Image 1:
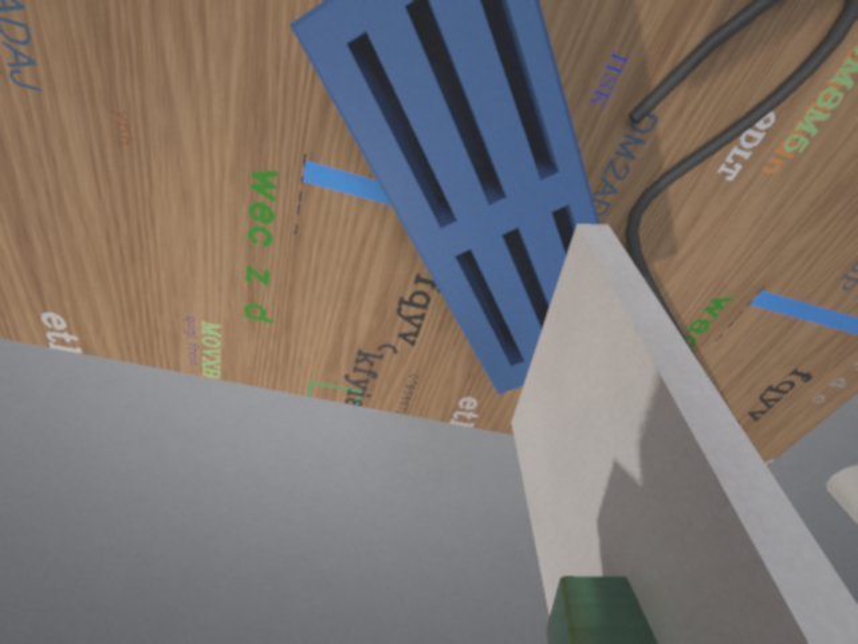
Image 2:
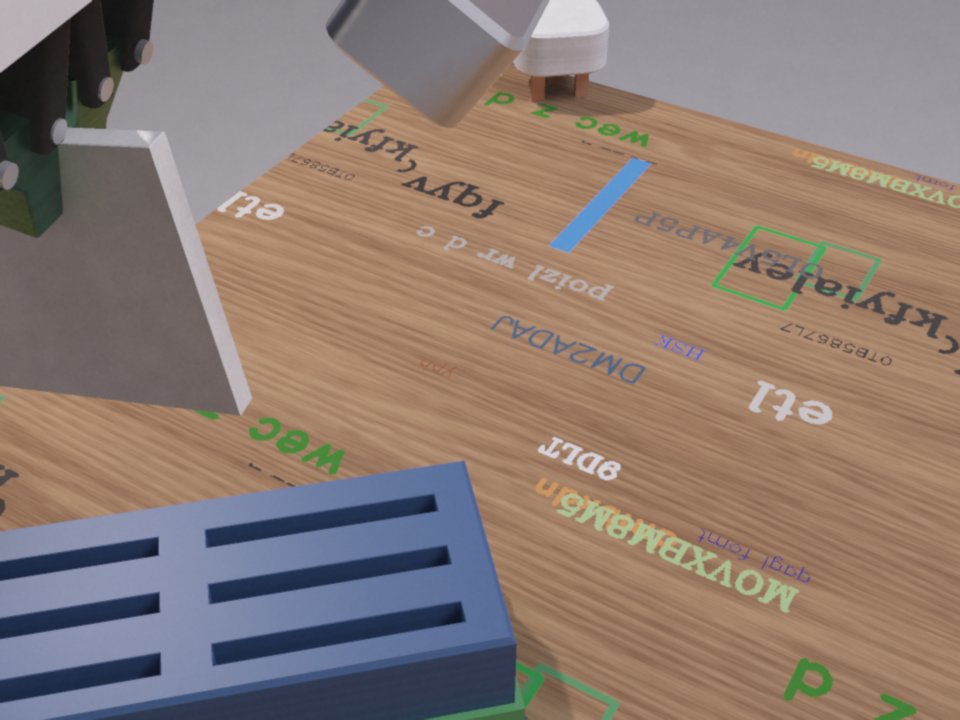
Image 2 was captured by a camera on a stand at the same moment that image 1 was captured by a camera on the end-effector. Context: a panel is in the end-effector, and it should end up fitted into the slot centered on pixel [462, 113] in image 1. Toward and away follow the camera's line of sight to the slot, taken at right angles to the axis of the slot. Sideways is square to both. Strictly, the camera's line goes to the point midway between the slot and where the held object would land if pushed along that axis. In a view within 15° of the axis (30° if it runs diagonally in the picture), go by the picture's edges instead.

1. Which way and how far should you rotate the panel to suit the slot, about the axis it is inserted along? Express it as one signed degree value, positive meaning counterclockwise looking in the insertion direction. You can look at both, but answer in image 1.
+29°
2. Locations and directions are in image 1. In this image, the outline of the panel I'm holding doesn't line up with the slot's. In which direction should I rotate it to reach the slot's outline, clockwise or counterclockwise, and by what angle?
Counterclockwise, 29°.
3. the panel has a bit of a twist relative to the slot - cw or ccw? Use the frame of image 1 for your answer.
cw
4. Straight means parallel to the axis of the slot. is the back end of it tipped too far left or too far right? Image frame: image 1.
left
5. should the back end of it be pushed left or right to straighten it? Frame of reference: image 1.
right
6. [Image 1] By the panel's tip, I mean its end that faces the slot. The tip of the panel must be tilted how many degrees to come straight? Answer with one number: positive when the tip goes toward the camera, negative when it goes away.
-7°
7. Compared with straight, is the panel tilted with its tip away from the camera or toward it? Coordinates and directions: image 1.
It's tilted with its tip toward the camera.
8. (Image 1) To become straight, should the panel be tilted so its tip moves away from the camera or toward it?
It should be tilted so its tip moves away from the camera.
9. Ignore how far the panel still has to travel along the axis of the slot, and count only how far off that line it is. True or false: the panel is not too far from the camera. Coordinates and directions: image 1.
False
